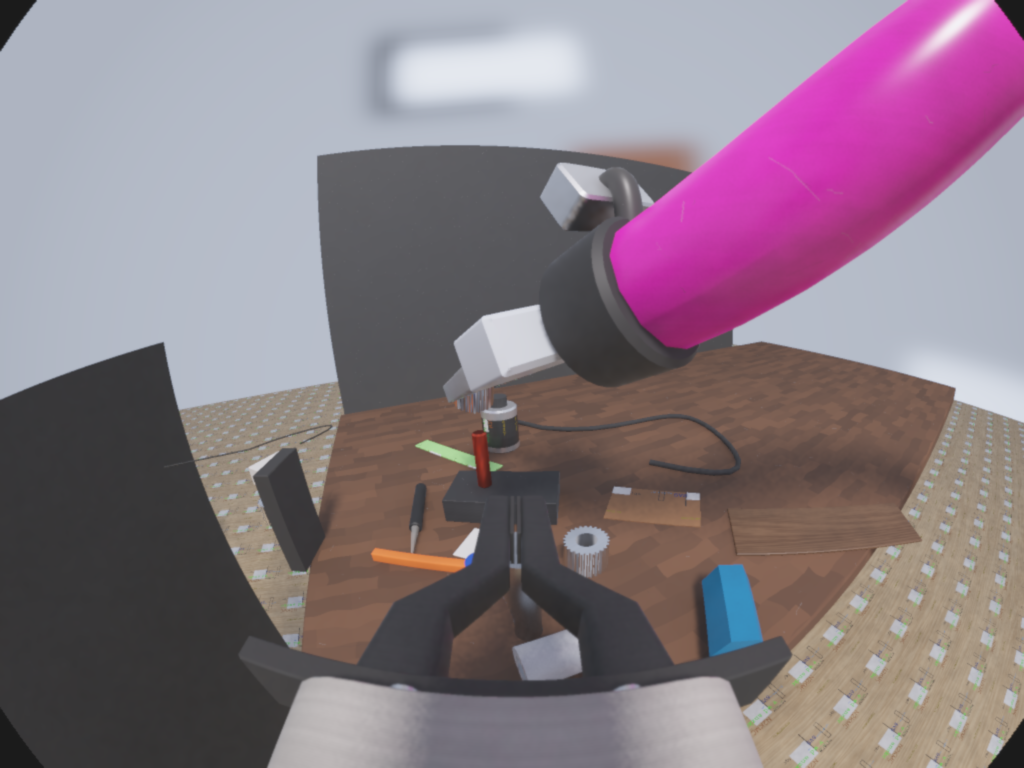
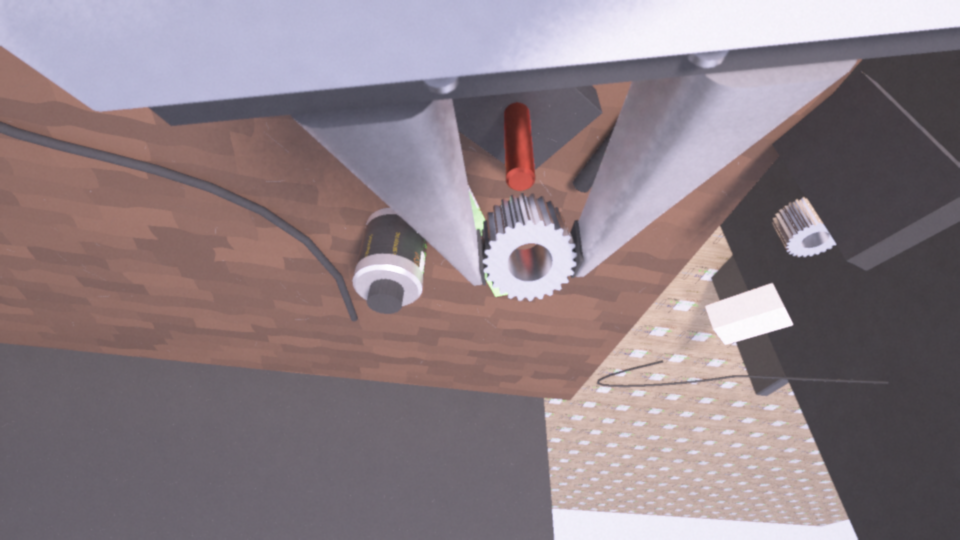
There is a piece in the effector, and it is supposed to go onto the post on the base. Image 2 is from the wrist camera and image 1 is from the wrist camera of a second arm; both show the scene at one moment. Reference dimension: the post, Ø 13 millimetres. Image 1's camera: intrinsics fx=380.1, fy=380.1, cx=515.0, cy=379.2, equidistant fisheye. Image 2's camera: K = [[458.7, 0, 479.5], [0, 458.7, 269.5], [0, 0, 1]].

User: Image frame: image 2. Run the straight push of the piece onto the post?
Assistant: Not yet. Tilt the piece's rear end 4.5° to the left and 18.0° further from the camera, pivoting on its leading end. Shift the piece 2.9 mm nearer to the camera. Then guide it straight on.
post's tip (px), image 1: [478, 432]
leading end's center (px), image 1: [473, 401]
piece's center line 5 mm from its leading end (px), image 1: [473, 396]
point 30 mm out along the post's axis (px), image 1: [474, 399]
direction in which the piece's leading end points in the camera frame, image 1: [-0.06, 0.85, 0.53]
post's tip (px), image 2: [520, 181]
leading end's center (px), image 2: [523, 232]
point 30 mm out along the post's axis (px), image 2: [523, 231]
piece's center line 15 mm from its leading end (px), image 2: [527, 250]
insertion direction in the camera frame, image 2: [0.02, -0.77, 0.63]
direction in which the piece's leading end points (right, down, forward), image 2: [-0.03, -0.53, 0.84]
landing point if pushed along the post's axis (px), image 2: [520, 186]
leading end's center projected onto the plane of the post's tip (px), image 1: [477, 431]
